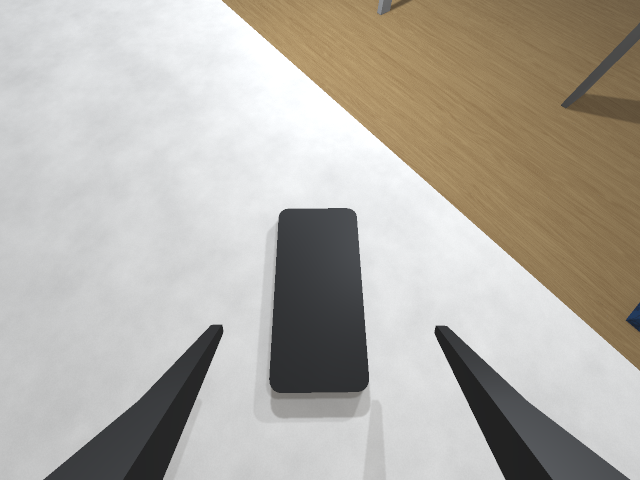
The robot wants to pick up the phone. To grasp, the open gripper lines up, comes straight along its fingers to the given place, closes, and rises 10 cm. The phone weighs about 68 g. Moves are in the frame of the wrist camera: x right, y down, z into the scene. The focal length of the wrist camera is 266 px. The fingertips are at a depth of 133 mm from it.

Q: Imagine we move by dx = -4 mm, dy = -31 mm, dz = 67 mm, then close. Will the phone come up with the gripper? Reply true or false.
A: false

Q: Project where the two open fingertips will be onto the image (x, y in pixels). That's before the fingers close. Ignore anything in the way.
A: [250, 256] and [391, 257]

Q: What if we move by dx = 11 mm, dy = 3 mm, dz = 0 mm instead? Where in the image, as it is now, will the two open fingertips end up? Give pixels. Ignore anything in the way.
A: [246, 333] and [457, 334]

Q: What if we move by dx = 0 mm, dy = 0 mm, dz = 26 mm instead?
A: [239, 314] and [417, 314]

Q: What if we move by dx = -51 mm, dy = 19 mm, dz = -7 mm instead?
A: [110, 373] and [334, 374]

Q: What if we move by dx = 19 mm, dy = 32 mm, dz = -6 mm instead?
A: [258, 398] and [479, 399]
